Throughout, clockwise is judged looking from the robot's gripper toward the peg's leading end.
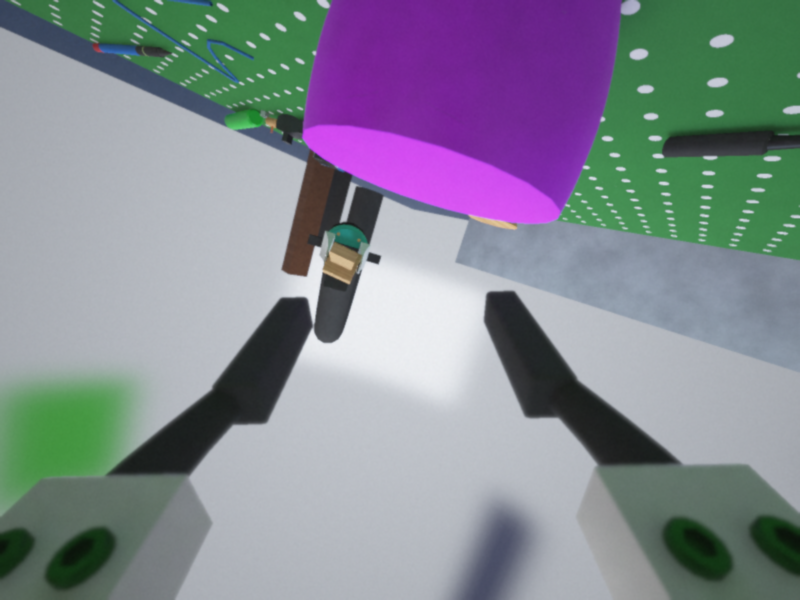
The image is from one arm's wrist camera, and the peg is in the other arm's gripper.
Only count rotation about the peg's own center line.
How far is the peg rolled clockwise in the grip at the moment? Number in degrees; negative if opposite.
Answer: -9.5
